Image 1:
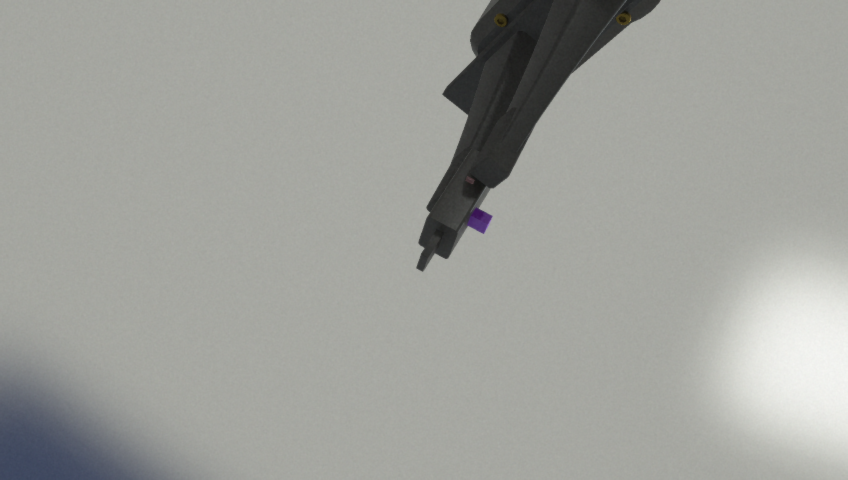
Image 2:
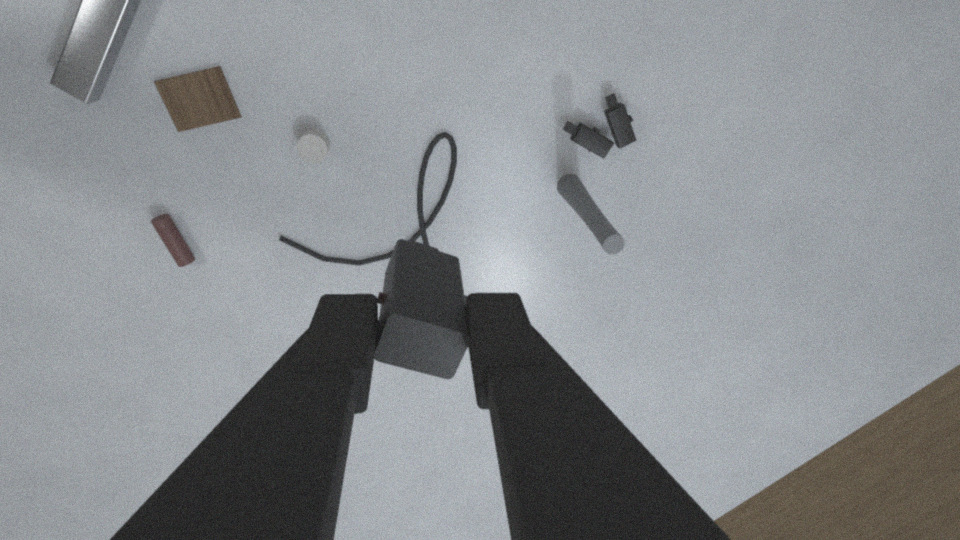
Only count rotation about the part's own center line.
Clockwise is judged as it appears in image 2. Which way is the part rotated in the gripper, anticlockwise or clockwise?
Clockwise
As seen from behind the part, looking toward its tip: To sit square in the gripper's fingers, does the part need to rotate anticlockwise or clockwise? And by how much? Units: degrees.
Anticlockwise, 20°
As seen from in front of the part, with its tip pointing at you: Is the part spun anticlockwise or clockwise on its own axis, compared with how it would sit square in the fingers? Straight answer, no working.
Anticlockwise
